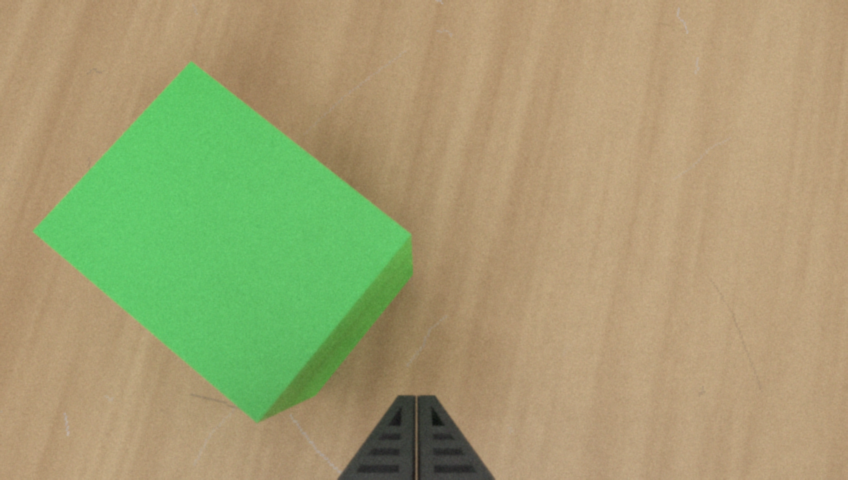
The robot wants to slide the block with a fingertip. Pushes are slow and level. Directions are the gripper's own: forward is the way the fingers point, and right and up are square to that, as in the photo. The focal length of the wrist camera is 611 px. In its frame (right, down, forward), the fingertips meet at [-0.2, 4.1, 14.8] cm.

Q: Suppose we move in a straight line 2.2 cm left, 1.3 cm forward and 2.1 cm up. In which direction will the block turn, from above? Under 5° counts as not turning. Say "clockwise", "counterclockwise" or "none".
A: none
